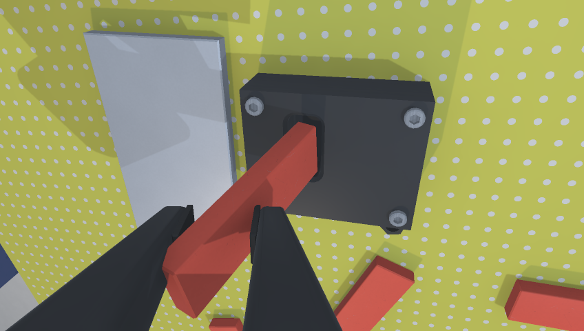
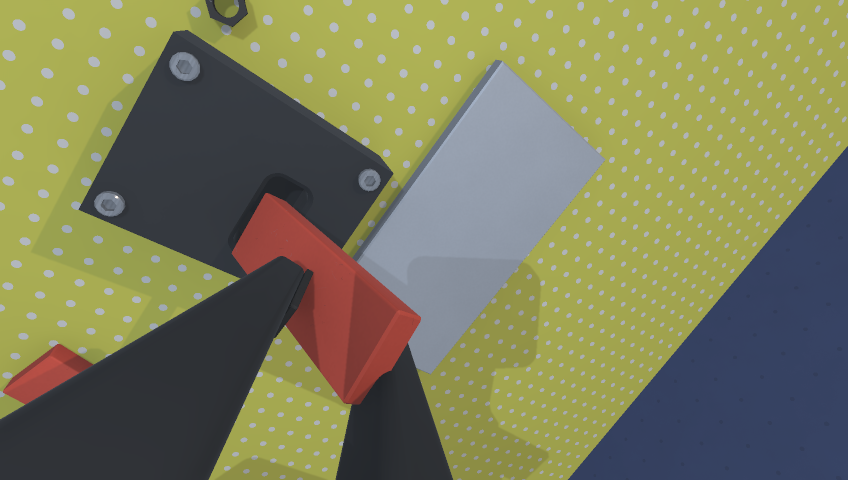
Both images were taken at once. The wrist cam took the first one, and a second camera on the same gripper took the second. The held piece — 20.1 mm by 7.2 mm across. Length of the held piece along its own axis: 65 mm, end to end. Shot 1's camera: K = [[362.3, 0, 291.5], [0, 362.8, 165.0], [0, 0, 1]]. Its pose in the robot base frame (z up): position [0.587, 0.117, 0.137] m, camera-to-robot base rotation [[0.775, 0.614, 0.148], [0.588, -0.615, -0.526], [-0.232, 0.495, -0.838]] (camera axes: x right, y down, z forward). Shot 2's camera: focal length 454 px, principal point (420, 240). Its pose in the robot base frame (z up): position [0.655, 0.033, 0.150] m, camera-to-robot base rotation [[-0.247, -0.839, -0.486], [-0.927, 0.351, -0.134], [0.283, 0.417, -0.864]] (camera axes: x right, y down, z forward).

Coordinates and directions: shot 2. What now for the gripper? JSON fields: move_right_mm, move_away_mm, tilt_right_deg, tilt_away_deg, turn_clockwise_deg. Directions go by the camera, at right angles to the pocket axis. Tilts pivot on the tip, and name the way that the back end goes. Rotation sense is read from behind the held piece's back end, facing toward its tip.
{"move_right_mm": 3.2, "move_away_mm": -1.2, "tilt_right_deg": -21, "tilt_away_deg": 0, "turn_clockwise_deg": -1}
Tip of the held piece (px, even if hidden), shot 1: (308, 146)
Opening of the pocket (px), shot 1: (303, 149)
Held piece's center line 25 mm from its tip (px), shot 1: (268, 190)
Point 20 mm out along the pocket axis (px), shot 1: (290, 177)
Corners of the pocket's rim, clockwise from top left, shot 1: (286, 115), (321, 118), (319, 180), (287, 176)
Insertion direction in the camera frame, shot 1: [0.23, -0.49, 0.84]
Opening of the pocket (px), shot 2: (270, 220)
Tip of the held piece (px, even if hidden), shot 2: (258, 227)
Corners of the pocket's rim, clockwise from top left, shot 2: (273, 173), (312, 195), (268, 263), (228, 245)
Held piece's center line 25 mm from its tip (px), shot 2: (295, 265)
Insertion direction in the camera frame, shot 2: [-0.28, -0.42, 0.86]
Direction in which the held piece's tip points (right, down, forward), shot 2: [-0.60, -0.40, 0.69]
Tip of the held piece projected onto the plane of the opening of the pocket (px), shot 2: (259, 223)
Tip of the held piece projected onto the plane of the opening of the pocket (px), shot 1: (309, 143)
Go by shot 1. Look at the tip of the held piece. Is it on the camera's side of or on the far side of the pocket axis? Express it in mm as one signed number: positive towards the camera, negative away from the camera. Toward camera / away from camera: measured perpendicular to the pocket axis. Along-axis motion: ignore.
+3
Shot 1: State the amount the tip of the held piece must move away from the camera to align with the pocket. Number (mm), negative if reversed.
+3
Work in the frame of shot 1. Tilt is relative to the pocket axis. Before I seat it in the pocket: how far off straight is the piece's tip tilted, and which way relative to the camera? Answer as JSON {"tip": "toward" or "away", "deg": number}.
{"tip": "toward", "deg": 16}
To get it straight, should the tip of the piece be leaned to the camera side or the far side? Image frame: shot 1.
Lean it 16° to the far side.
